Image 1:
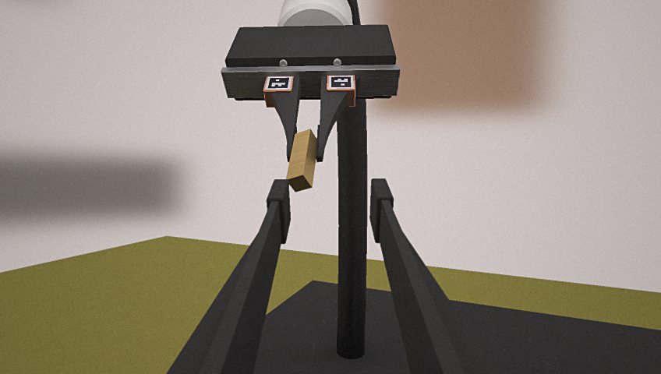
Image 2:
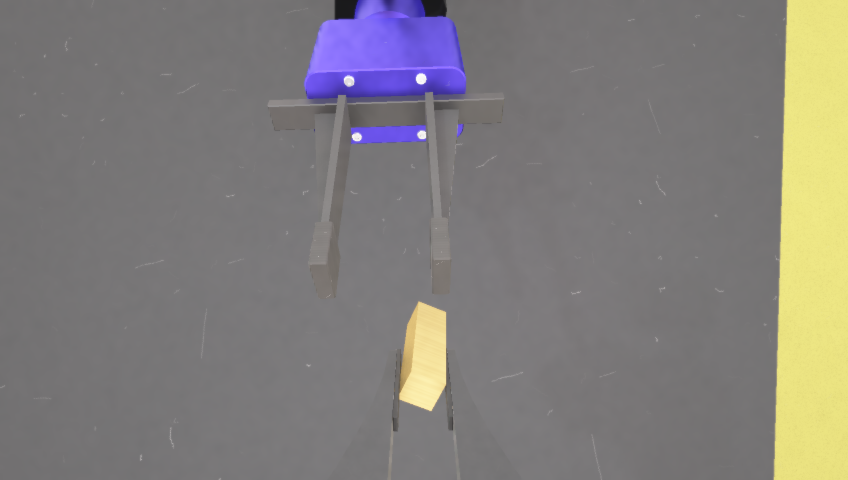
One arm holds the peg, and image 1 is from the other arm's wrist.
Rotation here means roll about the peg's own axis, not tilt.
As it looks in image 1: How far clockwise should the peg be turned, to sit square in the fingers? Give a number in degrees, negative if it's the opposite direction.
+24

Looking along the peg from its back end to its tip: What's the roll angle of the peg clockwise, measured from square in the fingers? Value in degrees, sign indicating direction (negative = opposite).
+24

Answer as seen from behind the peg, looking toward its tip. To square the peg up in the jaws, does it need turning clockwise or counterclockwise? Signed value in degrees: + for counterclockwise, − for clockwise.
+24

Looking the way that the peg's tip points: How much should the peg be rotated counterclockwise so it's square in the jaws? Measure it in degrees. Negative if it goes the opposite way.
+24

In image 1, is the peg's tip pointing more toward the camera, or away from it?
Toward
